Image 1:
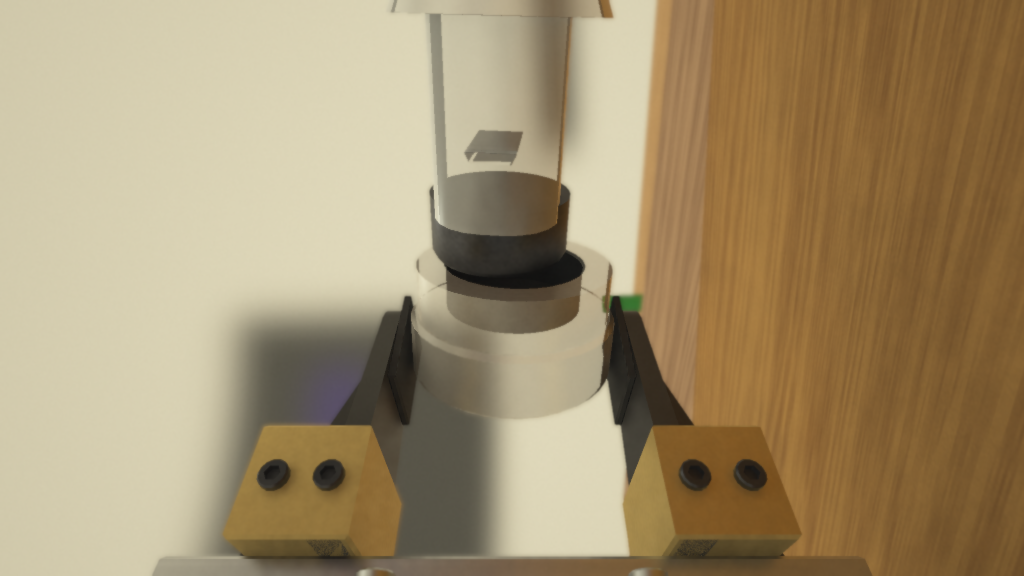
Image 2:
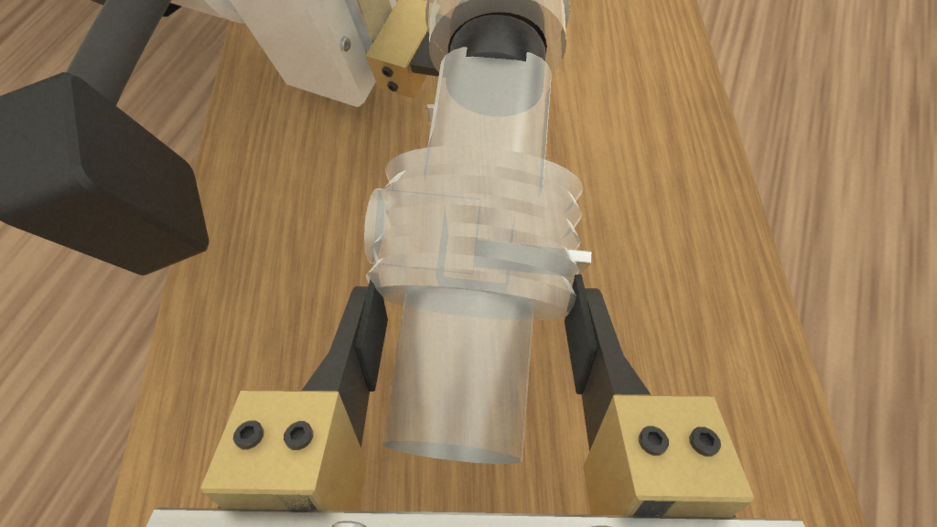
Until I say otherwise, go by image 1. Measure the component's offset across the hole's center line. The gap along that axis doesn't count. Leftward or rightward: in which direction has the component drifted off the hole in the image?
Leftward
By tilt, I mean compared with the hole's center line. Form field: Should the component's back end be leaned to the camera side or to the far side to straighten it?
The back end should be leaned 6° to the far side.
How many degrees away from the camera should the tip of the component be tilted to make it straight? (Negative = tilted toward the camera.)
-6°
